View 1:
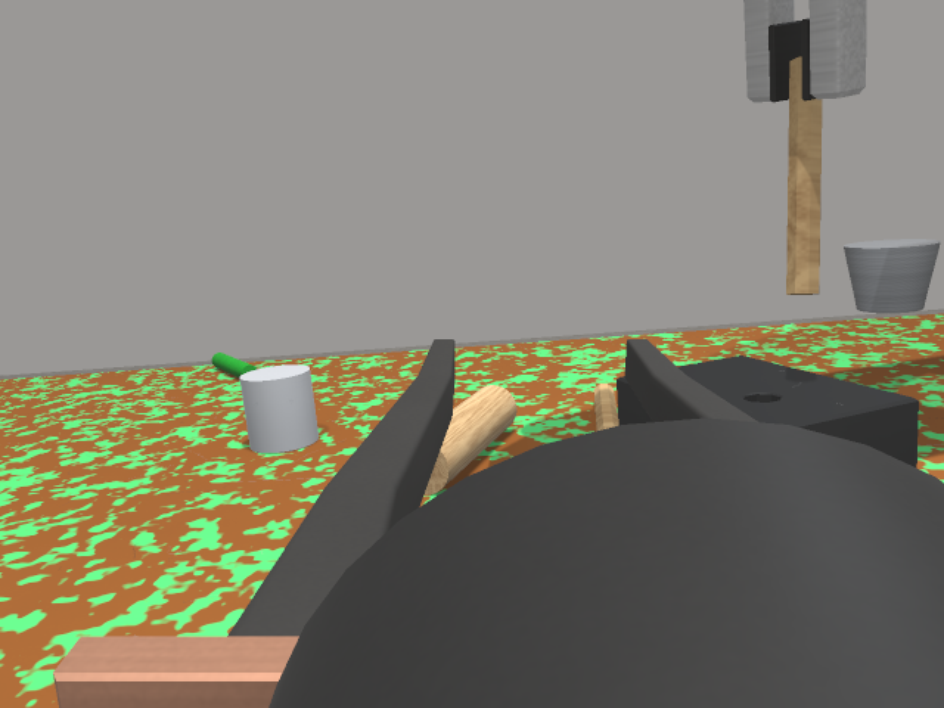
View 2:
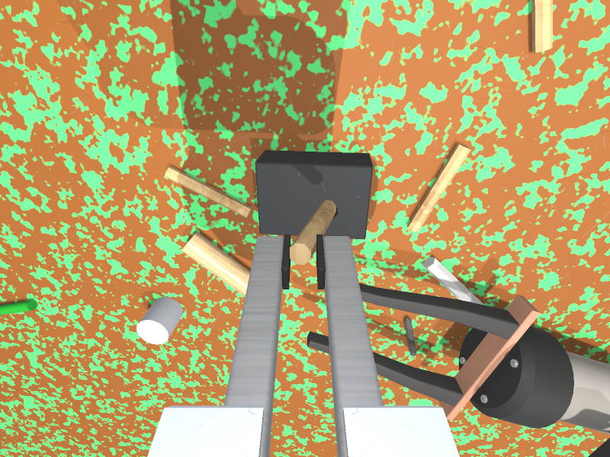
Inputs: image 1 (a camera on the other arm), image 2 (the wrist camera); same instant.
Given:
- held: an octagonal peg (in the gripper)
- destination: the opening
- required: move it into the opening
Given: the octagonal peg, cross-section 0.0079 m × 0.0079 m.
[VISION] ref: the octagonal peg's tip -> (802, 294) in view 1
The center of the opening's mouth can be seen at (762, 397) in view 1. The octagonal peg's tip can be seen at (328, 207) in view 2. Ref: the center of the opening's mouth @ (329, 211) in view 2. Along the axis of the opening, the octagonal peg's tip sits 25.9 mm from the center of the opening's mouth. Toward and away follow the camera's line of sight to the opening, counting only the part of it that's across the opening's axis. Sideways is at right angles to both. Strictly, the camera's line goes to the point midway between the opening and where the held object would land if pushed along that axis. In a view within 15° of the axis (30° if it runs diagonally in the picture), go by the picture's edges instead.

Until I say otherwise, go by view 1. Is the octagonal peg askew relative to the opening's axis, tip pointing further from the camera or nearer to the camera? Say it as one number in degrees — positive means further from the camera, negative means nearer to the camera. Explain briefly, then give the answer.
If it were straight, the octagonal peg would be seen about 81° from end-on
It's seen about 93° from end-on
Its back end leans 93 - 81 = 12° further from the camera, so its tip points nearer to the camera
=> -12
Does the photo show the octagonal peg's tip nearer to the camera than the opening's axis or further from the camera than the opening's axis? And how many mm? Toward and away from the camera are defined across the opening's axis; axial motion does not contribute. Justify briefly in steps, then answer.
View 1: tip at (802, 294), opening at (762, 397)
View 2: tip at (328, 207), opening at (329, 211)
Let g be the gap along the axis, d the offset away from view 1's camera, and s the offset to the right in view 1
s ≈ 10.2 mm
In view 1 it looks 27.4 mm out along the axis: 0.96 g + 0.27 d - 0.01 s = 27.4
In view 2 it looks -0.8 mm across the axis (right is positive): -0.77 d + 0.63 s = -0.8
Solving: g = 26.0 mm, d = 9.4 mm
=> 9.4 mm further
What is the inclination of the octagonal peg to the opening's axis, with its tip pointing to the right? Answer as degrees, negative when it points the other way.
-1
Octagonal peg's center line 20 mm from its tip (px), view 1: (803, 218)
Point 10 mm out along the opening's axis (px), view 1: (761, 360)
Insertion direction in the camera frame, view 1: [0.09, 0.98, 0.20]
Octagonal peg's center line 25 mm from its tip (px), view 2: (319, 222)
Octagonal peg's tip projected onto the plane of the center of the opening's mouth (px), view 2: (330, 189)
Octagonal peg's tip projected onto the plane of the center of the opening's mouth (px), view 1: (802, 388)
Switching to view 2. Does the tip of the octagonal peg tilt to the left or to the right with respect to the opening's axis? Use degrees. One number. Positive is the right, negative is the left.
+8
